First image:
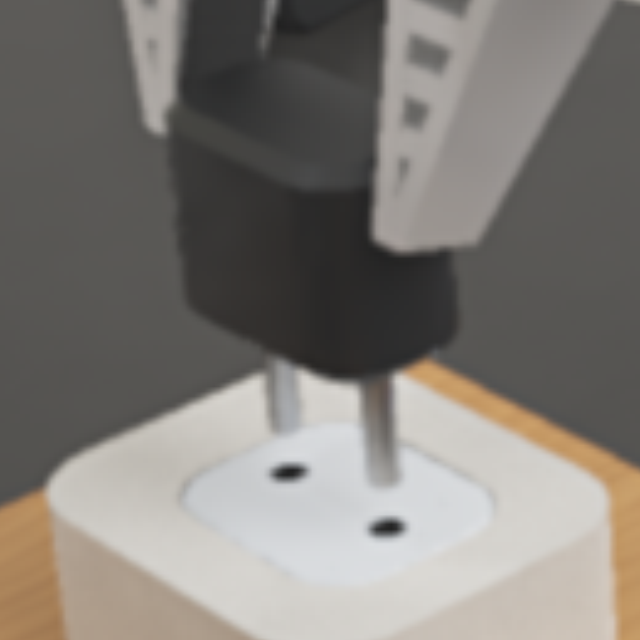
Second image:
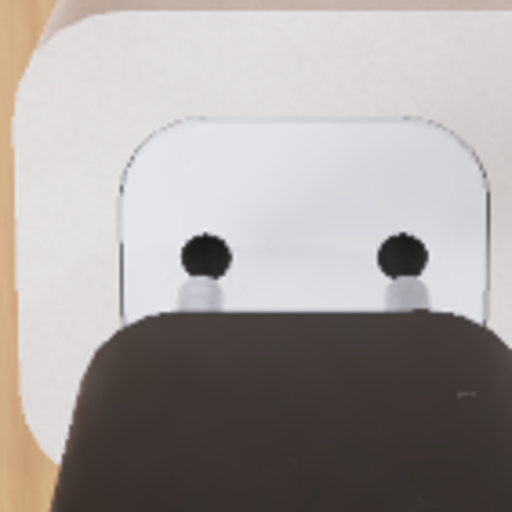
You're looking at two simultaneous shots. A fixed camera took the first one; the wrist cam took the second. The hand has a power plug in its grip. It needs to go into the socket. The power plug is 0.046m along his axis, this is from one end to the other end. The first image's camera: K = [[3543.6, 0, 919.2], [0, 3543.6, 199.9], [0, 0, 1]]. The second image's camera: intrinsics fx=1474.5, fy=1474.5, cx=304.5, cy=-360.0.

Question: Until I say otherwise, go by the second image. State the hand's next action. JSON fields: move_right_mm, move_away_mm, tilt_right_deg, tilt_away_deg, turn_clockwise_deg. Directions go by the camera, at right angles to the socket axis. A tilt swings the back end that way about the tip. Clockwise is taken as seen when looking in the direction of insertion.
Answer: {"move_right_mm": 0.1, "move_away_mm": -0.2, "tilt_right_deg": 0, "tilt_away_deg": 0, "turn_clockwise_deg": 0}
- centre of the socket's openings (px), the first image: (337, 500)
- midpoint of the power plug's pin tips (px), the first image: (334, 455)
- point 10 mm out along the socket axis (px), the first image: (330, 427)
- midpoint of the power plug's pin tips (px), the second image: (303, 294)
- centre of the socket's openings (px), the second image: (304, 257)
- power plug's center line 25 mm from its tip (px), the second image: (304, 479)
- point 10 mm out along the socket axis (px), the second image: (304, 317)
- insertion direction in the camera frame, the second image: [0.00, -0.12, 0.99]
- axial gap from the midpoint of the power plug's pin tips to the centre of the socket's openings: 6.1 mm
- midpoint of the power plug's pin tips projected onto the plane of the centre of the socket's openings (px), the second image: (303, 259)
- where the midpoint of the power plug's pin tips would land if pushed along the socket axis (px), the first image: (339, 499)
